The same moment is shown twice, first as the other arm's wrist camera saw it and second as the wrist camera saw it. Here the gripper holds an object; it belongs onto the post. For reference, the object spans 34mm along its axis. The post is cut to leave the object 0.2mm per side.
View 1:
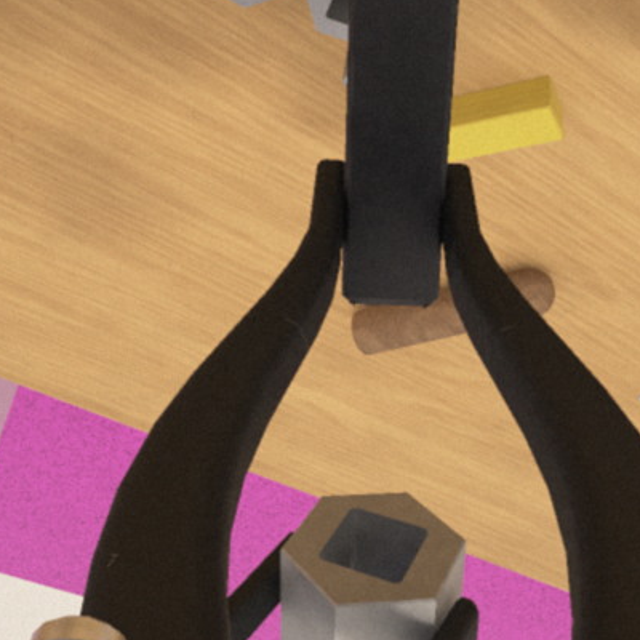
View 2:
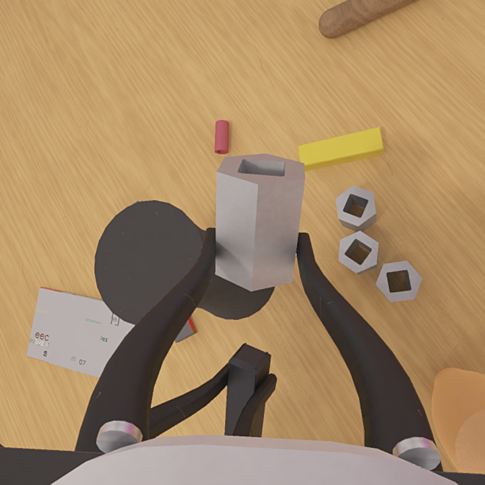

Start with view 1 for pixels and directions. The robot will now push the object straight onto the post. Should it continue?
No. Roll the object 22.5 degrees clockwise, as seen from its tail end. Shift the object 3.0 mm further from the camera. Then slide it straight on.
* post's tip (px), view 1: (388, 290)
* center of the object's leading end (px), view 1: (374, 543)
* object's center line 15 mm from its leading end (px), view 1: (371, 622)
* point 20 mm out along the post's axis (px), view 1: (383, 414)
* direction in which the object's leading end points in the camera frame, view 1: [0.03, -0.94, -0.35]
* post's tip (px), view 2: (250, 354)
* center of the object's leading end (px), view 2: (255, 267)
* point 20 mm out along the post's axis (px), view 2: (254, 312)
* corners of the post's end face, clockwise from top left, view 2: (245, 341), (268, 351), (256, 368), (231, 357)
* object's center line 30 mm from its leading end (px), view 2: (261, 180)
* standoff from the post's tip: 40.7 mm
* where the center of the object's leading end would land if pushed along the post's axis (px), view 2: (247, 360)
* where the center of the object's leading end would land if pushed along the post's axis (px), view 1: (385, 300)
